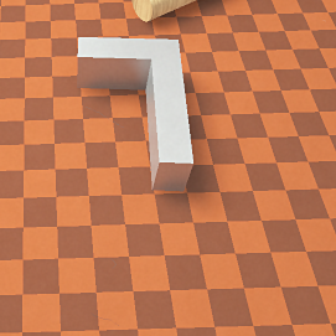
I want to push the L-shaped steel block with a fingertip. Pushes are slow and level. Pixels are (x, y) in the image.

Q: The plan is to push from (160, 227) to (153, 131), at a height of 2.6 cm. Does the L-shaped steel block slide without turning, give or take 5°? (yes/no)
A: yes
